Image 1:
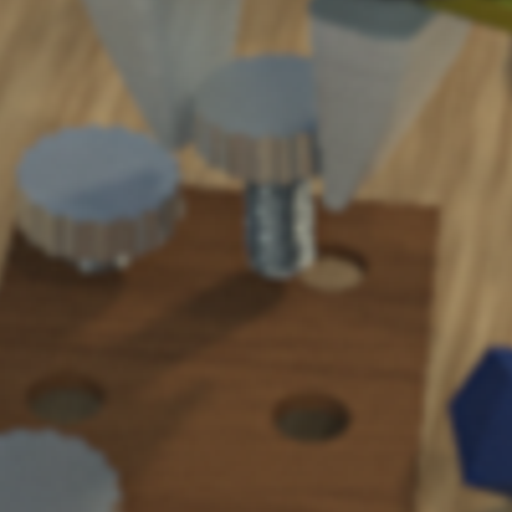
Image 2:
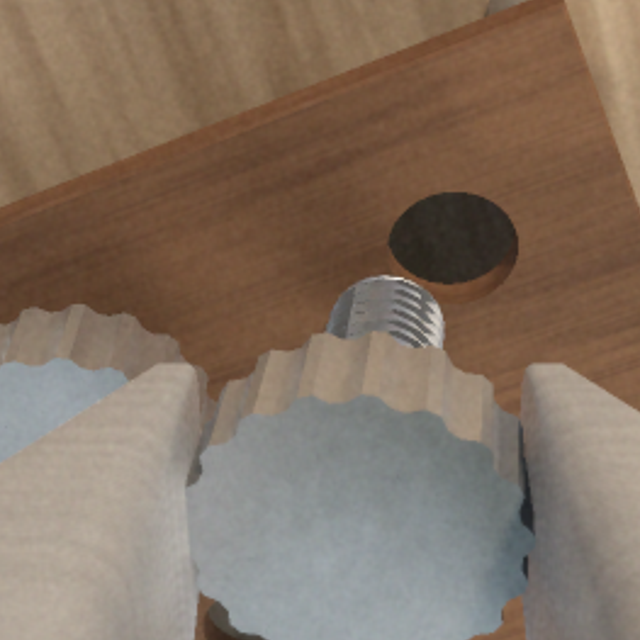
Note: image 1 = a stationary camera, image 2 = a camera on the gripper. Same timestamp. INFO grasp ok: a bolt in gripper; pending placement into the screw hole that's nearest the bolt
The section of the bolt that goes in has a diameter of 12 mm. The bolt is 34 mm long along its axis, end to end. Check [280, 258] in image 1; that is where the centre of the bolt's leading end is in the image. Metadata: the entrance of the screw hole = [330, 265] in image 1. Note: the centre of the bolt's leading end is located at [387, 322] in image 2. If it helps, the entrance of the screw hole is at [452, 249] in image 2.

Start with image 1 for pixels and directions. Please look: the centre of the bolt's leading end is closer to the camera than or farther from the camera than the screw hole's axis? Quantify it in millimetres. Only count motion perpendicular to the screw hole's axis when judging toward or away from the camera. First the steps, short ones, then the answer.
Image 1: leading end at [280, 258], screw hole at [330, 265]
Image 2: leading end at [387, 322], screw hole at [452, 249]
Let g be the gap along the axis, d the offset away from image 1's camera, and s the offset to the right in image 1
s ≈ -8.9 mm
In image 1 it looks 0.7 mm out along the axis: 0.78 g + 0.62 d + 0.01 s = 0.7
In image 2 it looks 6.7 mm out along the axis: 0.52 g - 0.81 d - 0.27 s = 6.7
Solving: g = 3.5 mm, d = -3.1 mm
Final answer: 3.1 mm closer
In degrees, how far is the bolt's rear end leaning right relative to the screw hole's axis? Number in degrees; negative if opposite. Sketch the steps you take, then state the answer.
Leading end at [280, 258]
30 mm back along its center line: [275, 113]
If it were straight, that would be at [286, 121]
The difference has a component of 11.9 px left
At about 5.85 px/mm, that's 11.9 / 5.85 = 2.0 mm
Its rear end leans asin(2.0 / 30) = 4° that way, so its leading end points right
Final answer: -4
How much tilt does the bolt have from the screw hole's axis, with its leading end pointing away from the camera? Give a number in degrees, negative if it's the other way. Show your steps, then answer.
Leading end at [280, 258]
30 mm back along its center line: [275, 113]
If it were straight, that would be at [286, 121]
The difference has a component of 8.3 px farther from the camera
At about 3.42 px/mm, that's 8.3 / 3.42 = 2.4 mm
Its rear end leans asin(2.4 / 30) = 5° that way, so its leading end points closer to the camera
Final answer: -5
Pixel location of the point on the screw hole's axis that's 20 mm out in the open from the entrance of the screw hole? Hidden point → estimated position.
[335, 176]
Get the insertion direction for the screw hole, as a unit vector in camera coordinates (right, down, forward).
[-0.09, 0.79, 0.61]
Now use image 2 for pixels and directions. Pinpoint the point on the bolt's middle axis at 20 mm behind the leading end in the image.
[370, 439]
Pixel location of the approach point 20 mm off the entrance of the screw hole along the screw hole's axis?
[465, 364]
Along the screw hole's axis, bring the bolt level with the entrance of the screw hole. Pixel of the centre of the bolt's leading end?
[387, 304]
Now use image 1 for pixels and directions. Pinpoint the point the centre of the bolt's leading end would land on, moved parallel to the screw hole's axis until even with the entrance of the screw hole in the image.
[279, 273]
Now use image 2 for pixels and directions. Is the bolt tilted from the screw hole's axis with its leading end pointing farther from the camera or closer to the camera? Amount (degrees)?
3° farther
